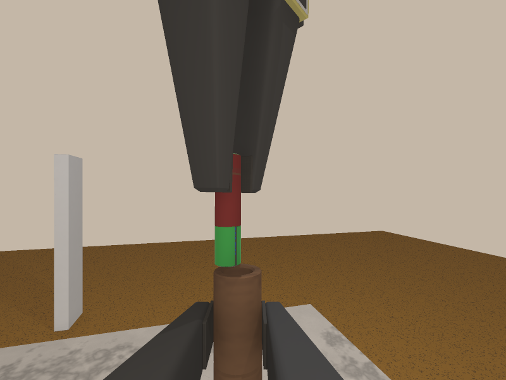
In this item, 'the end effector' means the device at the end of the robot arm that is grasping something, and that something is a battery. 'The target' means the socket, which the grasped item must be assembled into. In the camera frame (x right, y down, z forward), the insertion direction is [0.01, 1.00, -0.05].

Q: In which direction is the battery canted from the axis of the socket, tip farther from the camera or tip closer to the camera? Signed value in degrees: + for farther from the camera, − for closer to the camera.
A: 0
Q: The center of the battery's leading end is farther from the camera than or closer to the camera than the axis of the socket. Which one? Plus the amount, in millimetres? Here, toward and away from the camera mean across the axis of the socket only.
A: 7.3 mm farther
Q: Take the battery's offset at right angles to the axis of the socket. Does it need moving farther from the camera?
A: No.
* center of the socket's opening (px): [237, 269]
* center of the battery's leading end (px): [227, 263]
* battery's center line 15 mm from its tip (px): [227, 226]
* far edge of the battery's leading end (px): [228, 260]
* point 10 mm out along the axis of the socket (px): [237, 242]
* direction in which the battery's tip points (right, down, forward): [0.00, 1.00, -0.04]
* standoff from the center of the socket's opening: 0.4 mm
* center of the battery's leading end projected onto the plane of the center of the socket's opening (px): [227, 264]
